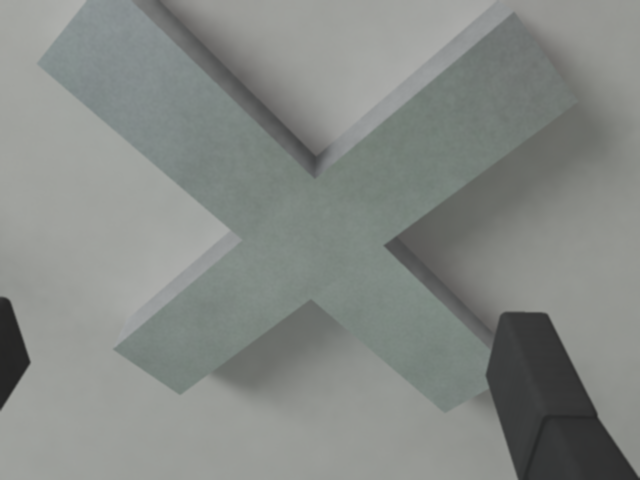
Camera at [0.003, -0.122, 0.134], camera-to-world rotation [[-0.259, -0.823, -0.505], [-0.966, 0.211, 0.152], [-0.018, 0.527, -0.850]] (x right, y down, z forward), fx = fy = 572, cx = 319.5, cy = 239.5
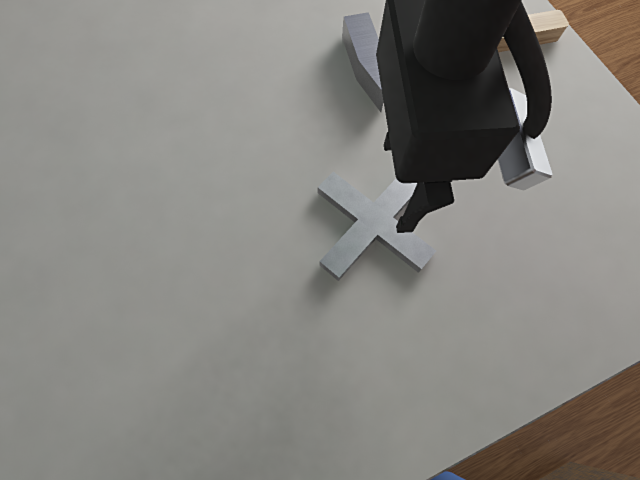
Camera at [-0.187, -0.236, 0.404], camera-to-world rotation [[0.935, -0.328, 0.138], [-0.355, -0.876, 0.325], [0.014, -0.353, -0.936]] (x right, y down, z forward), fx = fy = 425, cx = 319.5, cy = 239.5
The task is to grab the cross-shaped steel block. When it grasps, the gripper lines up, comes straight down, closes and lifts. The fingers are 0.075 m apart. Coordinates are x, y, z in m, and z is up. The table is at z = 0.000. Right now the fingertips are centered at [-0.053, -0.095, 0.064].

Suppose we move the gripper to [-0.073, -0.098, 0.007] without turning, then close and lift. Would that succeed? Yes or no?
Yes

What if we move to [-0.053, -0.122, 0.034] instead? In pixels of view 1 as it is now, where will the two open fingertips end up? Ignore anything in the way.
[213, 203] and [592, 214]

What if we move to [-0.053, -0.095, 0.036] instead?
[87, 238] and [458, 248]
